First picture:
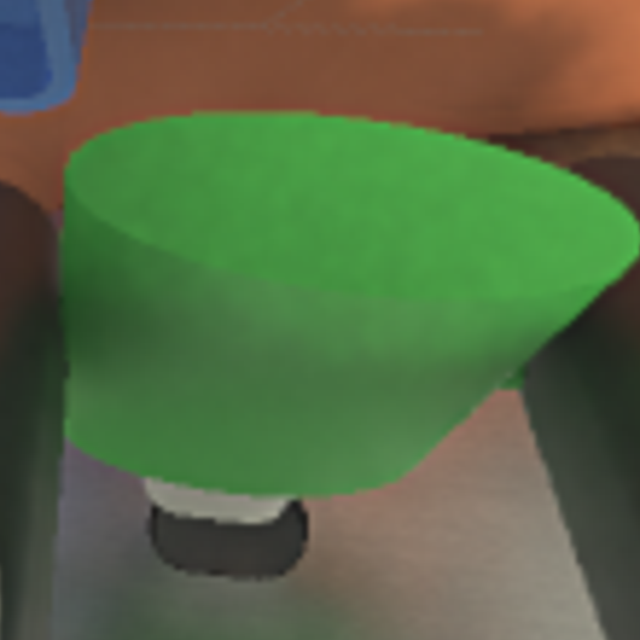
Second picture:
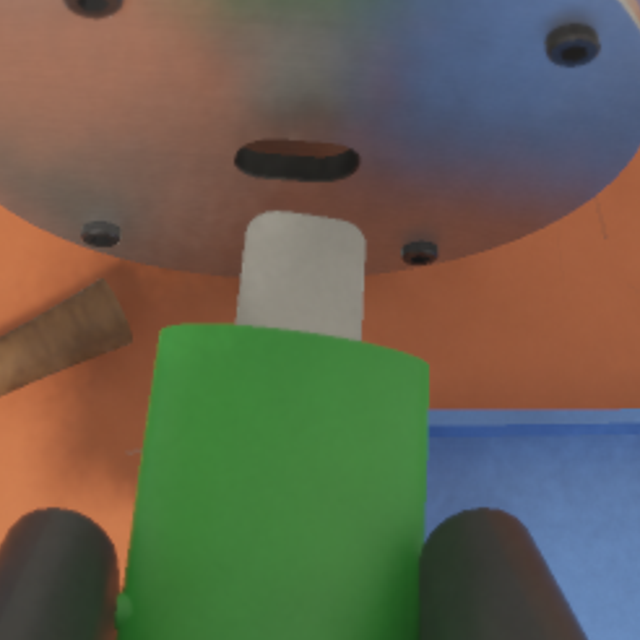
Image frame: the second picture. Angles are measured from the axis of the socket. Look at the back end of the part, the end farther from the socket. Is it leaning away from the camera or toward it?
Toward it
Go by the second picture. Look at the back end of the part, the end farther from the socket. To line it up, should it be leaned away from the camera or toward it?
Away
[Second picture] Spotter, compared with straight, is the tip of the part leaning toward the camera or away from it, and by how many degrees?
Away from the camera, 8°
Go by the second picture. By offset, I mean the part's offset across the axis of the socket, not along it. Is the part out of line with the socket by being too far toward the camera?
No
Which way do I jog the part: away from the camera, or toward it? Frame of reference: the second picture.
toward
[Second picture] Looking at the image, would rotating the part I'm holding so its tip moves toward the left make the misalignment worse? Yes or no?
No
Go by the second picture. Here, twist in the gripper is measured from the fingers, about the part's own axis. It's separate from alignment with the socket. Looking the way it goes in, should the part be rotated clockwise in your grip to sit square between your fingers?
No
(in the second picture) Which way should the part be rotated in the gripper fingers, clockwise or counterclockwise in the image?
Counterclockwise
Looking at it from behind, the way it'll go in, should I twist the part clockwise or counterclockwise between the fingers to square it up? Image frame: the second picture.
counterclockwise
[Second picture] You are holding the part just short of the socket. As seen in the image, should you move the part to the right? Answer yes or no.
No
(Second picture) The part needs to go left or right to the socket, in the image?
Left
